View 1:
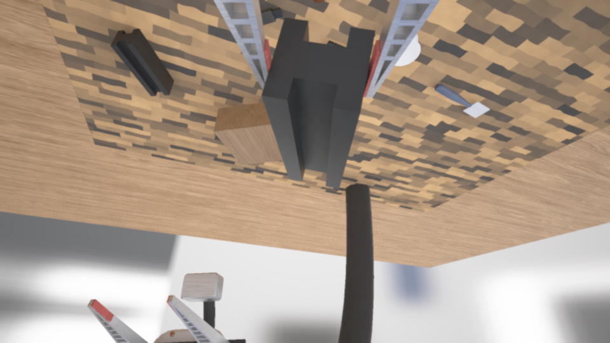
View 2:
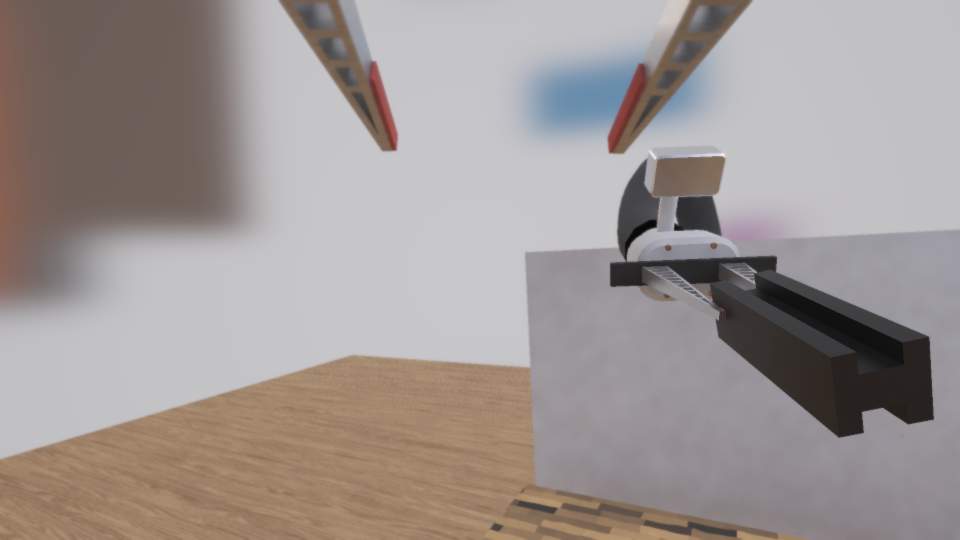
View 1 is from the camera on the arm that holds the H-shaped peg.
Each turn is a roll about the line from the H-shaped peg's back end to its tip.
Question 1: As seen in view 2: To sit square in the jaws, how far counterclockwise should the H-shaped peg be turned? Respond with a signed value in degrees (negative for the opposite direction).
-11

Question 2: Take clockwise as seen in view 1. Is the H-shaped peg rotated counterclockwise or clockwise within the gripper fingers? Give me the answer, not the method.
clockwise

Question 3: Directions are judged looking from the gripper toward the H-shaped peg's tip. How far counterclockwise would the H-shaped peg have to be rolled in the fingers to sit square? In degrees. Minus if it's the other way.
+11

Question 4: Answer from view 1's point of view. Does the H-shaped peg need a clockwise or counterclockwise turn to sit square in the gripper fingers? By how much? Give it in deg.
counterclockwise, 11°

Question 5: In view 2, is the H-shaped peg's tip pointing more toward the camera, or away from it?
toward
